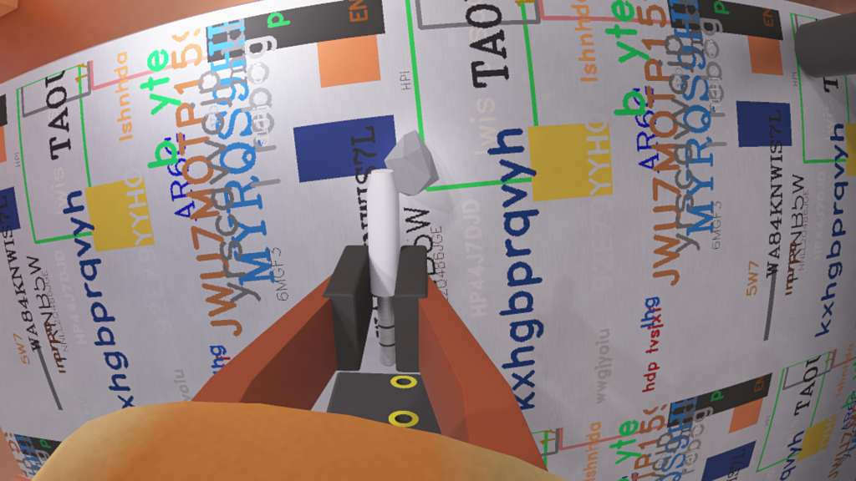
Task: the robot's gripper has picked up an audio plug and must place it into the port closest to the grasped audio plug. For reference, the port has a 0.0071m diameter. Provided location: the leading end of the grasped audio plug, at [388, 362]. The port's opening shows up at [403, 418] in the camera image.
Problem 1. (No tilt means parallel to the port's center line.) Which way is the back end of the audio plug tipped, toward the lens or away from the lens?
Toward the lens
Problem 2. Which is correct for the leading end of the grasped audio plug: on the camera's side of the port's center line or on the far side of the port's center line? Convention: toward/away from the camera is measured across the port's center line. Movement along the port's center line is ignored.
camera's side
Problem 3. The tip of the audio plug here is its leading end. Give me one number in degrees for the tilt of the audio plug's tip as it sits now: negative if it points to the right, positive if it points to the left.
-2°
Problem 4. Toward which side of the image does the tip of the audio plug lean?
Right
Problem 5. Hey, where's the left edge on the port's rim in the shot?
[394, 418]
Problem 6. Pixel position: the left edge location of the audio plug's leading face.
[382, 363]
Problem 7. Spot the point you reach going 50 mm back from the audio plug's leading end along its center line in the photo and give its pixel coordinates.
[384, 234]
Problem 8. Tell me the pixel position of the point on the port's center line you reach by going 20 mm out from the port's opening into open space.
[404, 375]
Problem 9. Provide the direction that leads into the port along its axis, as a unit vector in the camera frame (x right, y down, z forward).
[-0.04, 0.98, 0.20]
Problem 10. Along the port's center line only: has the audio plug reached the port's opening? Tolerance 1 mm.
no
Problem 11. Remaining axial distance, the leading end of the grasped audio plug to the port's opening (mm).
26 mm
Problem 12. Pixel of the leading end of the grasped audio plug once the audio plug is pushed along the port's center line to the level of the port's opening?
[388, 420]
